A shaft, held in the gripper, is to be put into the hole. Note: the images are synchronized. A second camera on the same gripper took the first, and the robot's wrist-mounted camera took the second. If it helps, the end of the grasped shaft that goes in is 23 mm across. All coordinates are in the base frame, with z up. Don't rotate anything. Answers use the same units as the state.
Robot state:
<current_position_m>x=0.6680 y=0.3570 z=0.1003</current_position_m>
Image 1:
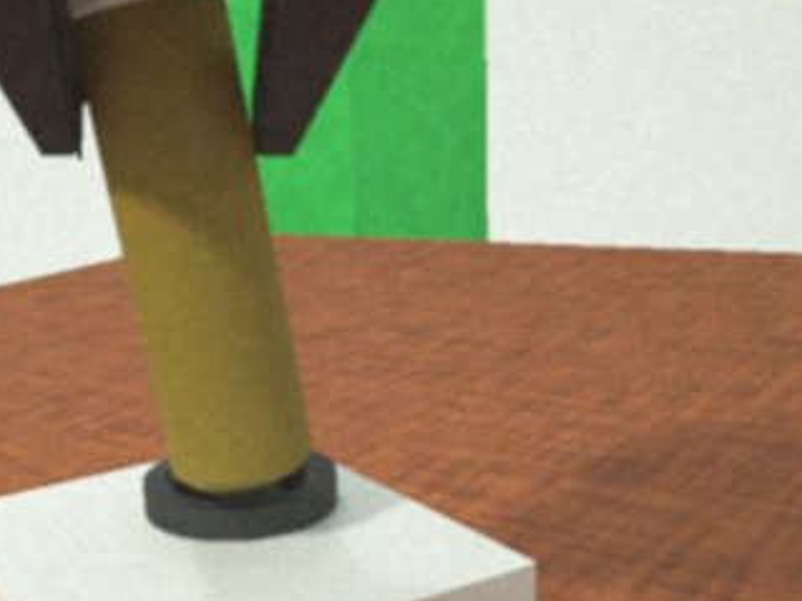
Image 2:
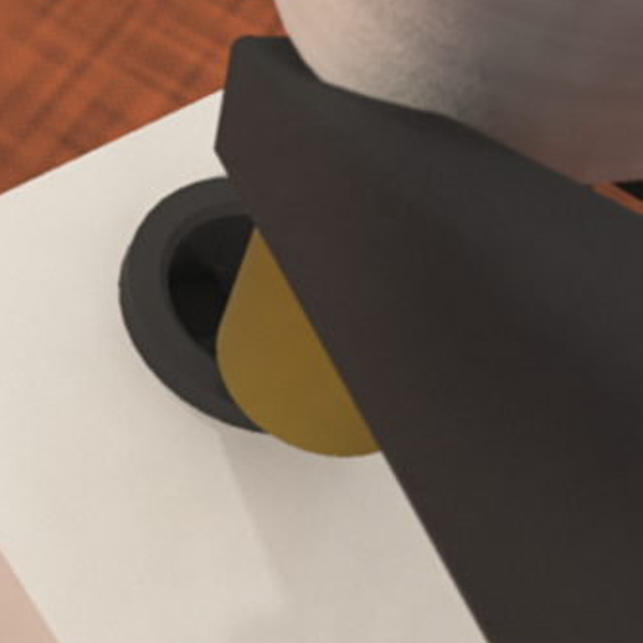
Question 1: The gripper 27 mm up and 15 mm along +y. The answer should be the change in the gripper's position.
x=0.0000 y=0.0150 z=0.0270
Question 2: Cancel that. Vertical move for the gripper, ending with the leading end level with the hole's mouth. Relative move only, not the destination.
x=0.0000 y=0.0000 z=-0.0056
